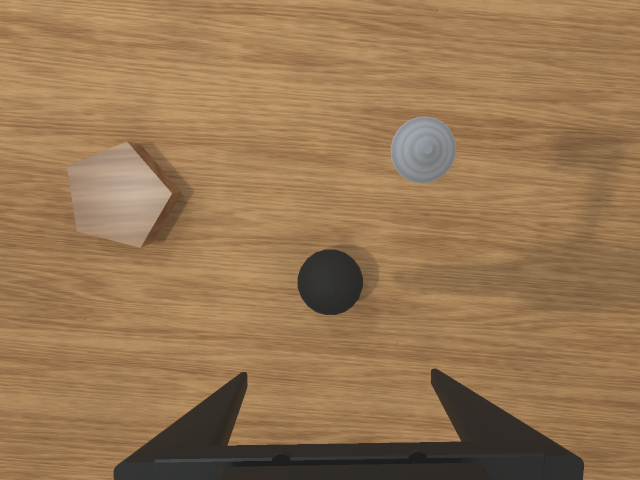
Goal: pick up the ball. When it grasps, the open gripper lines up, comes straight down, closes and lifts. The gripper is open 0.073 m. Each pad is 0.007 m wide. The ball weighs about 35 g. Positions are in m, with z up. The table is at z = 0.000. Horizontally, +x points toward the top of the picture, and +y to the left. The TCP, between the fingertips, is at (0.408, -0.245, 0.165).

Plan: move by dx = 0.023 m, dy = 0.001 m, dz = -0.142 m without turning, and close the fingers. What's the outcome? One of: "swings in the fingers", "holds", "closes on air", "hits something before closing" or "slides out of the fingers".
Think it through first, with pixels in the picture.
Open fingertips: (278, 254) and (379, 252)
Their height above the table: 0.023 m
Way in: clear.
The fingers overlap it by 0.016 m from their tips.
They meet a corner or a slope.
That's too steep for friction to hold.
Answer: slides out of the fingers
